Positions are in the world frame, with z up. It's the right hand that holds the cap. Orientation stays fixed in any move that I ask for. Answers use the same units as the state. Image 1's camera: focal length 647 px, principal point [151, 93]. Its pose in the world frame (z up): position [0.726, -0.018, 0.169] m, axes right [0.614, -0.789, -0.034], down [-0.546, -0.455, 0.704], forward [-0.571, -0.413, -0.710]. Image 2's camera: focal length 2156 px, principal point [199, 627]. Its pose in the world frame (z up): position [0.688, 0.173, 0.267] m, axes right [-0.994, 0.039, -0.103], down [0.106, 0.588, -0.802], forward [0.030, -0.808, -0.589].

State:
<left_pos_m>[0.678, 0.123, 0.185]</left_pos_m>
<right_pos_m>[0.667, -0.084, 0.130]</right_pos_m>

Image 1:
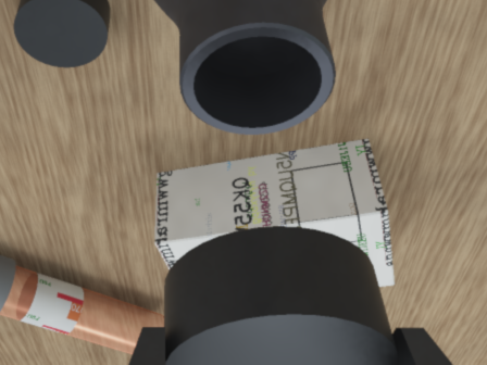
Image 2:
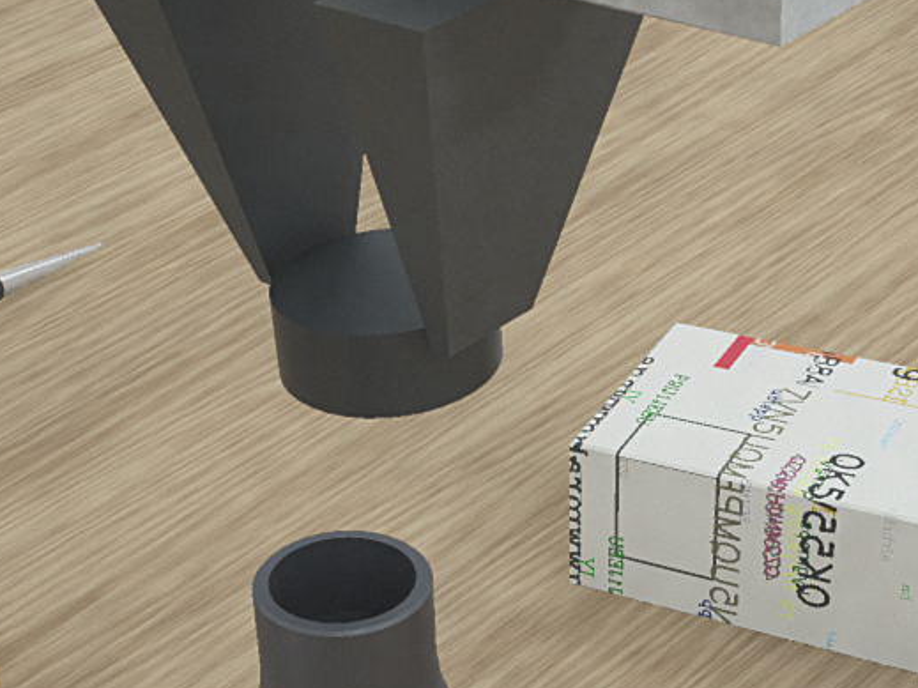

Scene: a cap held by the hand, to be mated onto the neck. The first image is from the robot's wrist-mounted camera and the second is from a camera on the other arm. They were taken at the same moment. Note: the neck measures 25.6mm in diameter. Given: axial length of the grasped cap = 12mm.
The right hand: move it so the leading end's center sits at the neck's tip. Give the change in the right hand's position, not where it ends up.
[0.009, 0.008, -0.029]
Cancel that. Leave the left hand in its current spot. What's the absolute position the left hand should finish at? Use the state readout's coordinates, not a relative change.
[0.678, 0.123, 0.185]
